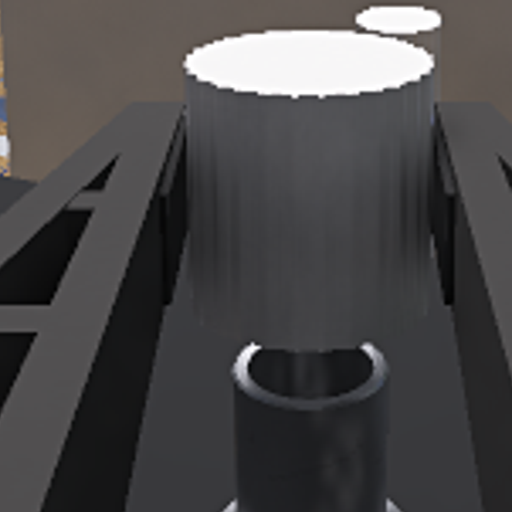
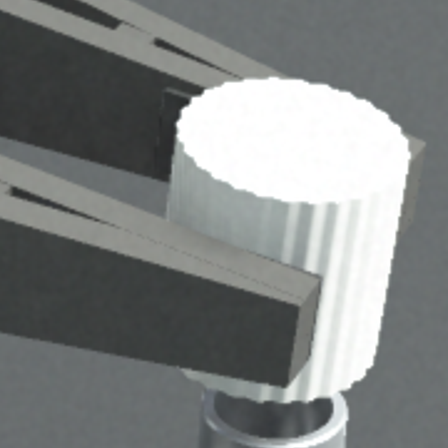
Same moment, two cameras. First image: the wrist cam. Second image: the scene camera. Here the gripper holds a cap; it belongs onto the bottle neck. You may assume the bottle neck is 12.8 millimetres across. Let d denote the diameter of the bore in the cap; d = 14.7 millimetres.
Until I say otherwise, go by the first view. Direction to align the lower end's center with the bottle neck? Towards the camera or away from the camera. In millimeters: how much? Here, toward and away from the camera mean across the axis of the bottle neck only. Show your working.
The first view: lower end at [309, 300], bottle neck at [310, 365]
The second view: lower end at [263, 336], bottle neck at [273, 405]
Let g be the gap along the axis, d the offset away from the first view's camera, and s the offset to the right in the first view
s ≈ 0.0 mm
In the first view it looks 5.1 mm out along the axis: 0.87 g + 0.5 d = 5.1
In the second view it looks -1.3 mm across the axis (right is positive): 0.94 d - 0.33 s = -1.3
Solving: g = 6.7 mm, d = -1.4 mm
Answer: away, 1.4 mm

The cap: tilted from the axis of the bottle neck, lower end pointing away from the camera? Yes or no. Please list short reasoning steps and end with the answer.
If it were straight, the cap would be seen about 62° from end-on
It's seen about 67° from end-on
Its back end leans 67 - 62 = 5° away from the camera, so its lower end points towards the camera
Answer: no
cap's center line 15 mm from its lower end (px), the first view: [309, 121]
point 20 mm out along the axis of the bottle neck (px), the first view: [308, 140]
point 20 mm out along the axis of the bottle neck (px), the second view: [286, 206]
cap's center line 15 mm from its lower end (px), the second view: [286, 189]
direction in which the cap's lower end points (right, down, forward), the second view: [-0.14, 0.82, 0.56]
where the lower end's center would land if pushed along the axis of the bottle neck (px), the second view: [259, 401]
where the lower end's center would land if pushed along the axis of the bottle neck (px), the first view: [310, 374]

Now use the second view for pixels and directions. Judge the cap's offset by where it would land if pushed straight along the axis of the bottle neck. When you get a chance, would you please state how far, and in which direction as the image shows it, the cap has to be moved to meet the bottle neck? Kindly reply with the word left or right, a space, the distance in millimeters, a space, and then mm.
right 1.3 mm

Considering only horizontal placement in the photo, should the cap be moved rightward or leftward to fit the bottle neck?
It should be moved rightward.
